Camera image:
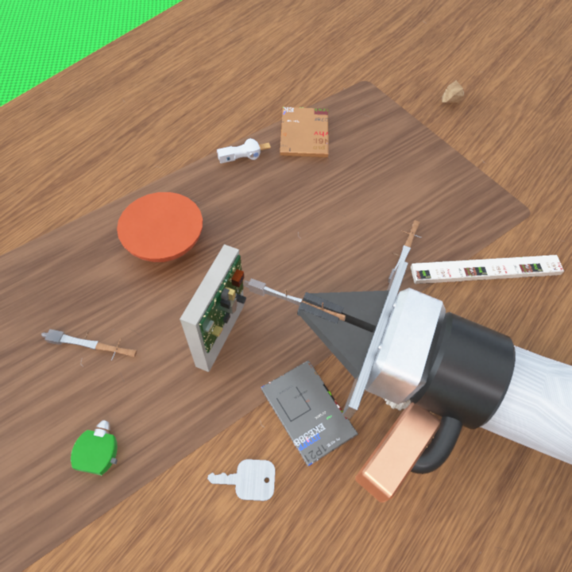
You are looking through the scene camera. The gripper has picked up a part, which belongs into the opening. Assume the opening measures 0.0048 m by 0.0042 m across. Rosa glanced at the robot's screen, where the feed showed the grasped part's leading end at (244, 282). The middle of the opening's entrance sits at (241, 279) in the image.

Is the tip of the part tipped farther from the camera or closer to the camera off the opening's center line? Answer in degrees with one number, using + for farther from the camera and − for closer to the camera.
+6

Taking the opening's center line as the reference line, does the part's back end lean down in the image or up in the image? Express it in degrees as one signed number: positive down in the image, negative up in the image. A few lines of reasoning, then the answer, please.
Tip at (244, 282)
50 mm back along its center line: (306, 304)
If it were straight, that would be at (307, 306)
The difference has a component of 0.9 px up in the image
At about 1.4 px/mm, that's 0.9 / 1.4 = 0.6 mm
Its back end leans asin(0.6 / 50) = 1° that way, so its tip points down in the image
Answer: -1

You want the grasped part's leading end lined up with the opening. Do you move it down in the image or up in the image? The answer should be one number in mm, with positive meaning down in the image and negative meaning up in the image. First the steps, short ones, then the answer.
Tip at (244, 282), opening at (241, 279)
Gap along the axis ≈ 0.4 mm
Pushed straight in, it lands at (244, 282)
Its miss has a component of 1.9 px down in the image
Scale that way ≈ 1.37 px/mm
Offset = 1.9 / 1.37 = 1.4 mm
Answer: -1.4

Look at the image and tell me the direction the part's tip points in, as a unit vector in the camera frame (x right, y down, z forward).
[-0.90, -0.31, 0.29]
